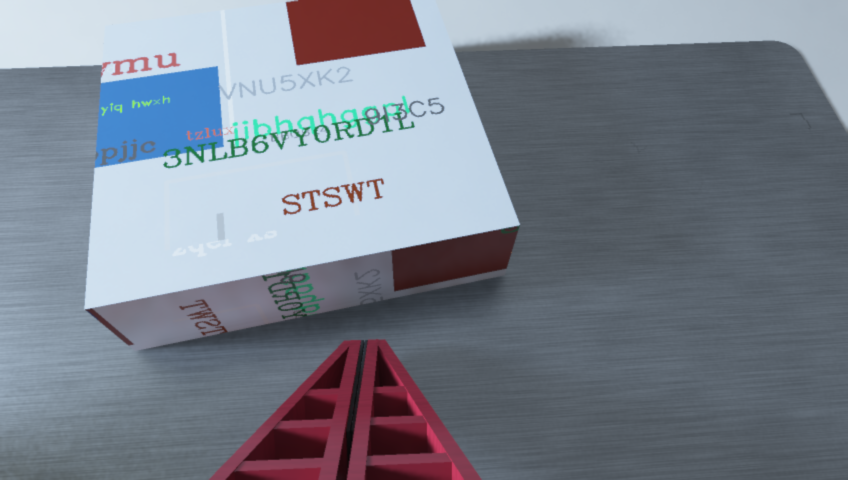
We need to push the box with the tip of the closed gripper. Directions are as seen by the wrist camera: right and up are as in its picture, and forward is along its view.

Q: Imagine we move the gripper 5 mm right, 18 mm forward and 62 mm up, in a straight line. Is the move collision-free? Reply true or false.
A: false

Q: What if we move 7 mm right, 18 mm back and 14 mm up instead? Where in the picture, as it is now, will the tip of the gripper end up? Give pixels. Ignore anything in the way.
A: (391, 317)

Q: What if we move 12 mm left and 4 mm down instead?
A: (316, 379)

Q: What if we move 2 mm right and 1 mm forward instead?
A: (372, 360)

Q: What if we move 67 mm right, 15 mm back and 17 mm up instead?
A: (661, 302)
